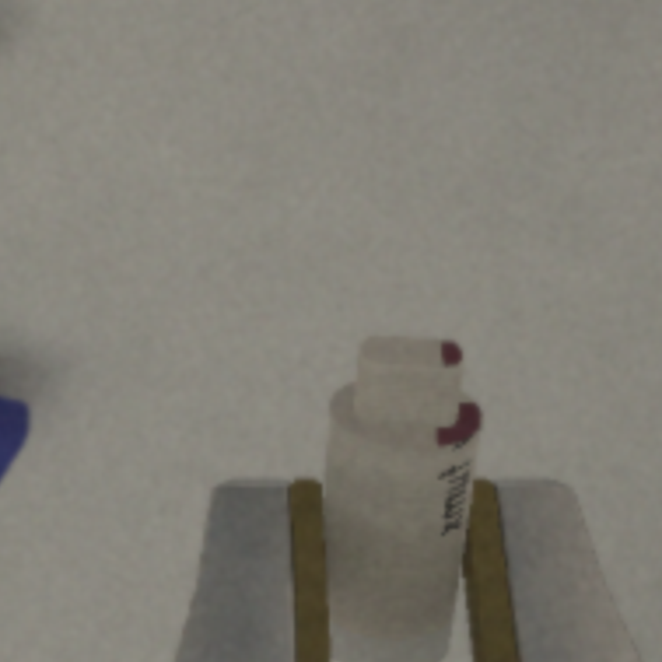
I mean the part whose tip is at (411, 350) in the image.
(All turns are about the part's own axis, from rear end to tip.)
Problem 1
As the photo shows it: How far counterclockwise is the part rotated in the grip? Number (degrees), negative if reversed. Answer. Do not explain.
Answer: -4
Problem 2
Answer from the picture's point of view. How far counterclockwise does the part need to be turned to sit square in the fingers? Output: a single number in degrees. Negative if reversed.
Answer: +4
